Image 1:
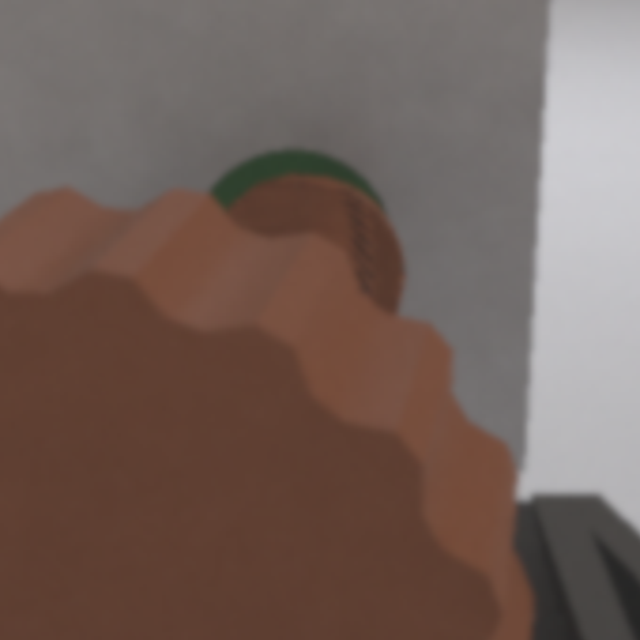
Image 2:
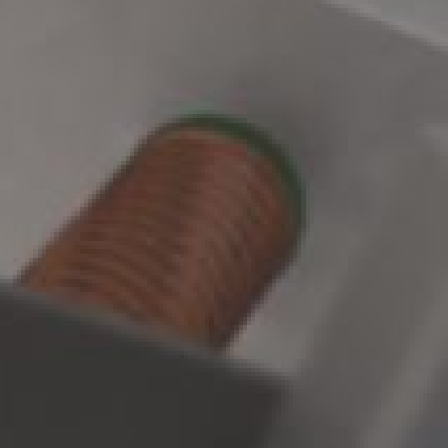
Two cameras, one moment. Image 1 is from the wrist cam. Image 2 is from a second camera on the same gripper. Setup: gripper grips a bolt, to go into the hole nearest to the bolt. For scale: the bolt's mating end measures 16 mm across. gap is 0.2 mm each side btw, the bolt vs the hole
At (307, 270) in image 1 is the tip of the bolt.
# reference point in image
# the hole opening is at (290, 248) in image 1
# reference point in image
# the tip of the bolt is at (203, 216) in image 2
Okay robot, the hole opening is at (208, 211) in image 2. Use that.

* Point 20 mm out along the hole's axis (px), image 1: (298, 320)
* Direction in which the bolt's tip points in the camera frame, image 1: [0.28, -0.32, 0.90]
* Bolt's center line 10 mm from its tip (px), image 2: (160, 269)
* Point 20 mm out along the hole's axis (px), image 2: (140, 279)
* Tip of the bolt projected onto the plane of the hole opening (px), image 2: (219, 201)
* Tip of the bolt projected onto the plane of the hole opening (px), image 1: (304, 254)
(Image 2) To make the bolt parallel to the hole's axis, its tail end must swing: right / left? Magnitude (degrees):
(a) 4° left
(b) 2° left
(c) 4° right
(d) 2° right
c
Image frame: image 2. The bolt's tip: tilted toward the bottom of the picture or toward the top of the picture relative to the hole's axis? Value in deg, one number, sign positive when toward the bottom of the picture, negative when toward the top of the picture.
-10
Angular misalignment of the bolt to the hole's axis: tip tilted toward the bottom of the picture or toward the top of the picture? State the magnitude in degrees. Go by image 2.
10° up
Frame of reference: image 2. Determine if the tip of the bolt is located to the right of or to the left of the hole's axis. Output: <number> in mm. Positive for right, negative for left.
0.8
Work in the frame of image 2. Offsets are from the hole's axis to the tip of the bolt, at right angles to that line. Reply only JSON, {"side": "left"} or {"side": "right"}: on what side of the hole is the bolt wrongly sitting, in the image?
{"side": "right"}
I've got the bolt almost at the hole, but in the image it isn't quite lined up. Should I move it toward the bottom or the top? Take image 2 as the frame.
bottom
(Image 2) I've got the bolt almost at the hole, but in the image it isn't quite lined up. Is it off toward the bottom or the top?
top
